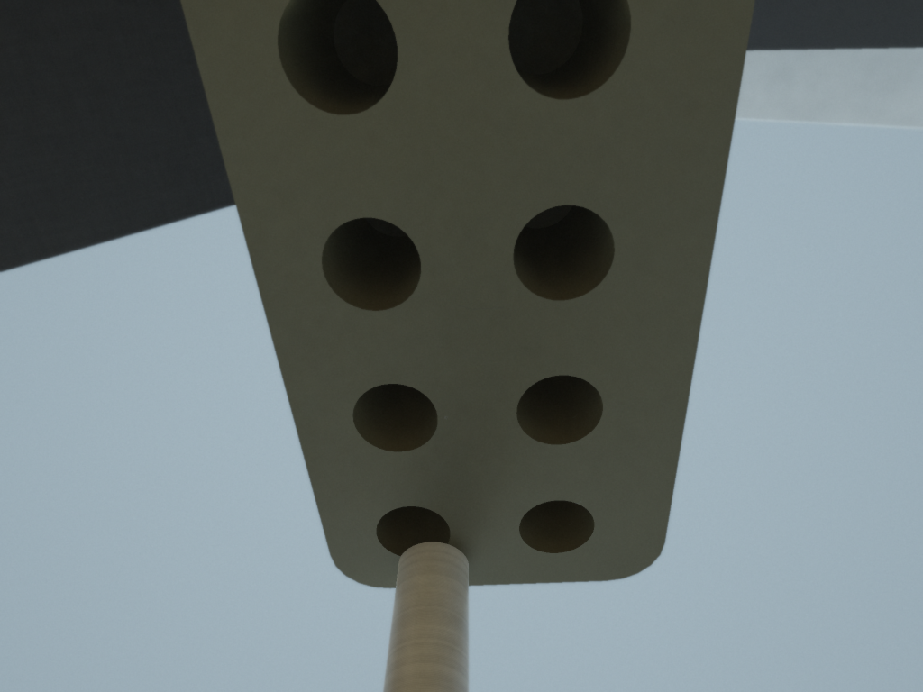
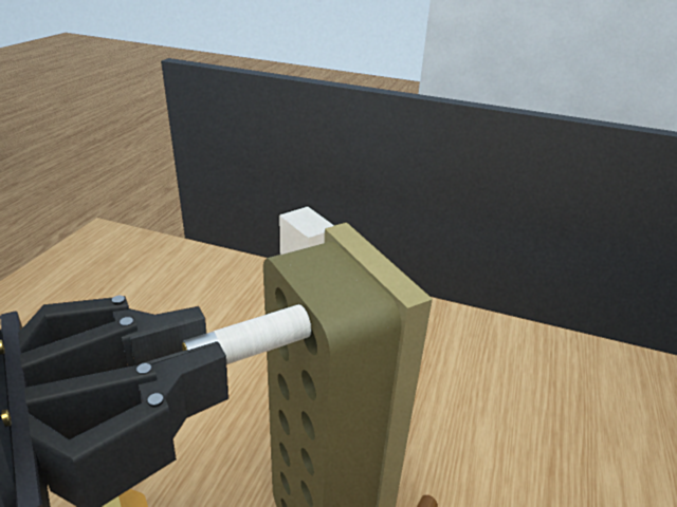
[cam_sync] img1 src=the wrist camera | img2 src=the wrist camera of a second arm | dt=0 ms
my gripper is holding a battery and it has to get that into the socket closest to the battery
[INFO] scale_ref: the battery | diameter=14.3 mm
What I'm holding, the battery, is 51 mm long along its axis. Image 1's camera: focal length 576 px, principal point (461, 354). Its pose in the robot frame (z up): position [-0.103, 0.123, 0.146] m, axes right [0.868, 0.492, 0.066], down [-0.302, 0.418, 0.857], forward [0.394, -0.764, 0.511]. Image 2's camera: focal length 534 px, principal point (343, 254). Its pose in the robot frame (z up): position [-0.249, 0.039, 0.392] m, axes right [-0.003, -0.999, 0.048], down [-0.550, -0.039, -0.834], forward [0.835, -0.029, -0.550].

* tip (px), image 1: (433, 564)
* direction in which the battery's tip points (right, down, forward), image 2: [0.86, -0.24, 0.45]
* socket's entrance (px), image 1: (413, 533)
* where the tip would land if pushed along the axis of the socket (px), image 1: (434, 560)
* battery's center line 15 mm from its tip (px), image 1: (429, 632)
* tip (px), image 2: (303, 320)
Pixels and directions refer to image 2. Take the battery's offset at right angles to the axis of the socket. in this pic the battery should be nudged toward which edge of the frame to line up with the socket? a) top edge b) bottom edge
b
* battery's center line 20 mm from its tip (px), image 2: (260, 335)
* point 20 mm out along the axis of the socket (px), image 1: (403, 625)
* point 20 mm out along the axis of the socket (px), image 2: (266, 354)
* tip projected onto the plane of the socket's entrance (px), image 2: (306, 320)
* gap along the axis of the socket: 0.0010 m
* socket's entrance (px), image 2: (309, 339)
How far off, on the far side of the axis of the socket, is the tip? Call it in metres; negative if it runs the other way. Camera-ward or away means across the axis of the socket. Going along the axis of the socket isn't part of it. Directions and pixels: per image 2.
-0.0034
